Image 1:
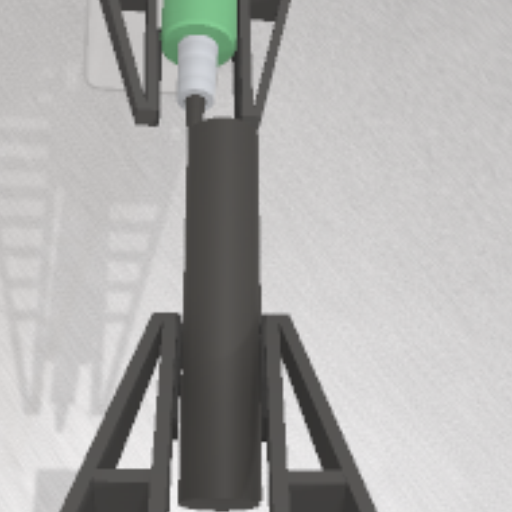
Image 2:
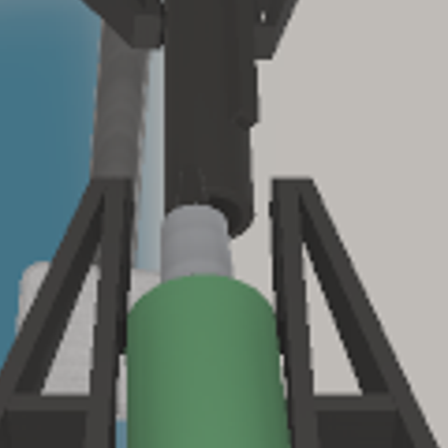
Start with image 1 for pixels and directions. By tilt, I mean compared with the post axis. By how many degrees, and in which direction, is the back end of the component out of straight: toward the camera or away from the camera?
7°, away from the camera
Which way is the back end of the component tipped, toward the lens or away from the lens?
Away from the lens
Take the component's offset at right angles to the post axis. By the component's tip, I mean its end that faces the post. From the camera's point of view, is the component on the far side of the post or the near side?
The near side
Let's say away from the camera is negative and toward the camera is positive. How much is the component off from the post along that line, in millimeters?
+19.3 mm
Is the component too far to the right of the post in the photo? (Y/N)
Y
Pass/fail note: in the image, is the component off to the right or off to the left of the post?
Off to the right
